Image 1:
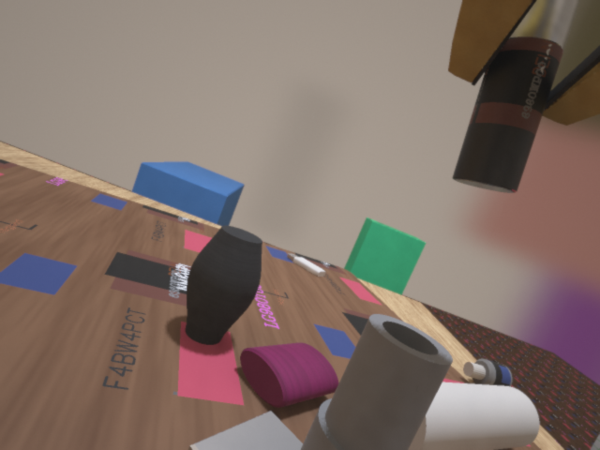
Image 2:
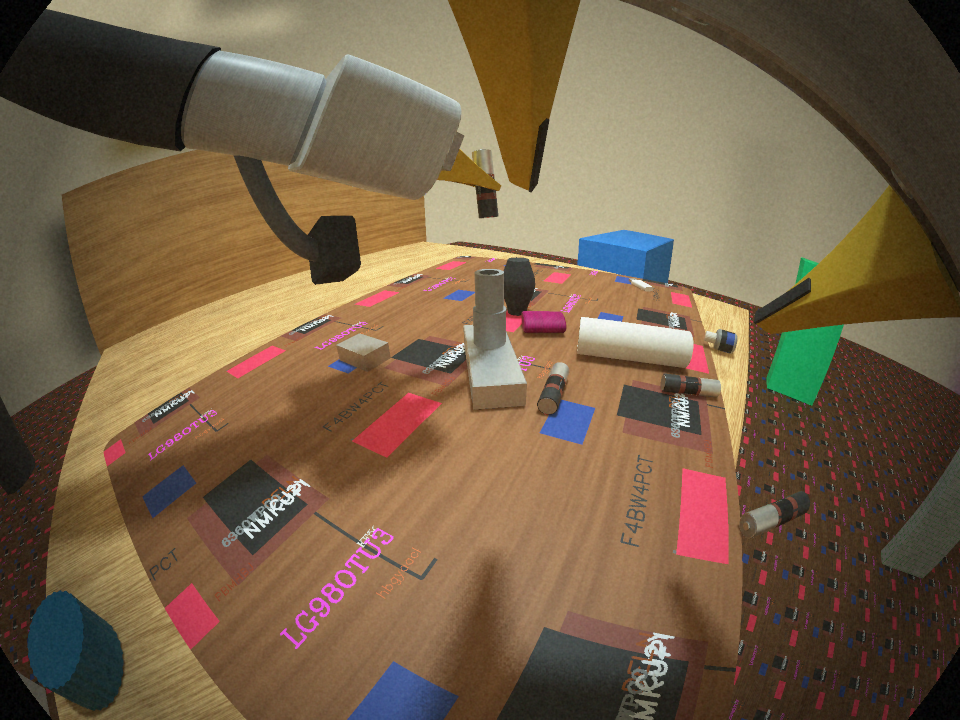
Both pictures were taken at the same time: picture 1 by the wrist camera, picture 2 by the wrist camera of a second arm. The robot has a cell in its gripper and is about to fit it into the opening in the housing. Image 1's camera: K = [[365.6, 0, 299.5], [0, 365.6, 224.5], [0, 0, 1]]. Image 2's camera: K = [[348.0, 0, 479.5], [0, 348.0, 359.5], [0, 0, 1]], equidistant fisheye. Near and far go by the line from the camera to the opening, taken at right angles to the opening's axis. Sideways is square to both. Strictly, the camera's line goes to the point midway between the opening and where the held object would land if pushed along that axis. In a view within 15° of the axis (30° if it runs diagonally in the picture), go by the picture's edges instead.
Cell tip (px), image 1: (482, 186)
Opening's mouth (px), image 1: (409, 337)
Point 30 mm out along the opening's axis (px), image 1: (461, 229)
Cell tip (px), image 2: (488, 217)
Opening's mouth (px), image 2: (489, 272)
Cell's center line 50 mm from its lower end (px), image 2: (481, 151)
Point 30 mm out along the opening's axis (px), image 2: (488, 232)
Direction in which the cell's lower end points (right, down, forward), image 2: [0.10, 0.92, 0.38]
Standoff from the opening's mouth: 41.4 mm
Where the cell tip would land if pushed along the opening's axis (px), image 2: (489, 272)
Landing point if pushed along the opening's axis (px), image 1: (410, 337)
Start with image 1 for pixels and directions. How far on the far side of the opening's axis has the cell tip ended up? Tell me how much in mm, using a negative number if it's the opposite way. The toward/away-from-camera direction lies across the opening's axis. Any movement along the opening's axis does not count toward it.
0.0
